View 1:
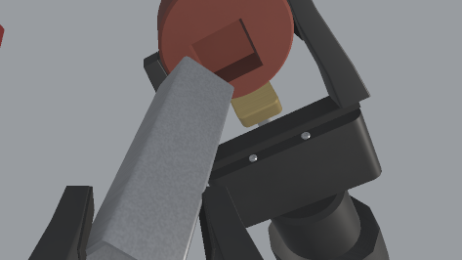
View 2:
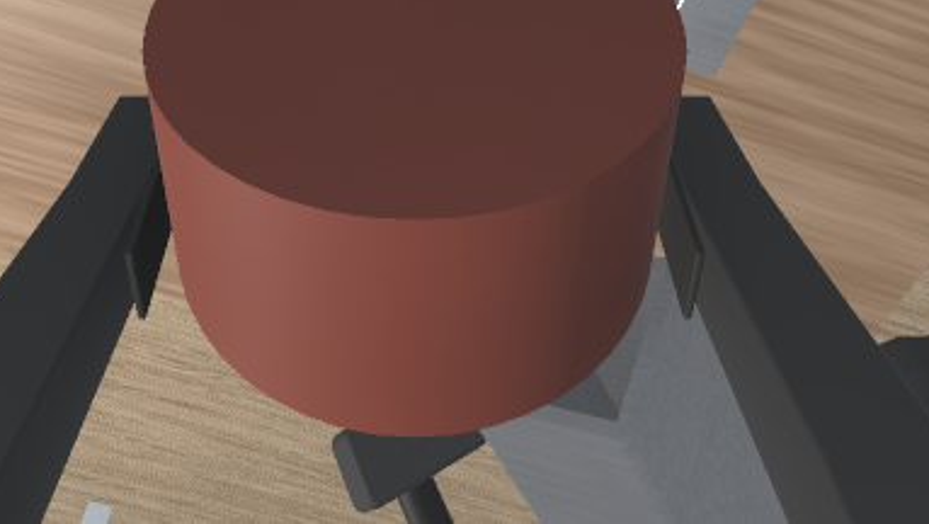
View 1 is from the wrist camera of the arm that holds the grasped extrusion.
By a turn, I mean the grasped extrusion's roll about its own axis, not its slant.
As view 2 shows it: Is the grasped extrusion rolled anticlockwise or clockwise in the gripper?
Anticlockwise

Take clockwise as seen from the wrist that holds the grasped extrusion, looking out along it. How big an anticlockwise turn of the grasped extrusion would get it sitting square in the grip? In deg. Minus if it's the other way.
27

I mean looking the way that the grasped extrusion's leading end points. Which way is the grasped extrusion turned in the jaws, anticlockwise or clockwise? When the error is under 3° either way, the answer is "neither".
Clockwise

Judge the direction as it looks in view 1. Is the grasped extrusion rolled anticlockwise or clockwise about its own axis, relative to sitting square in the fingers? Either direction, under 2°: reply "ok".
Clockwise

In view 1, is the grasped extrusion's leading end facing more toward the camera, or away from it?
Away
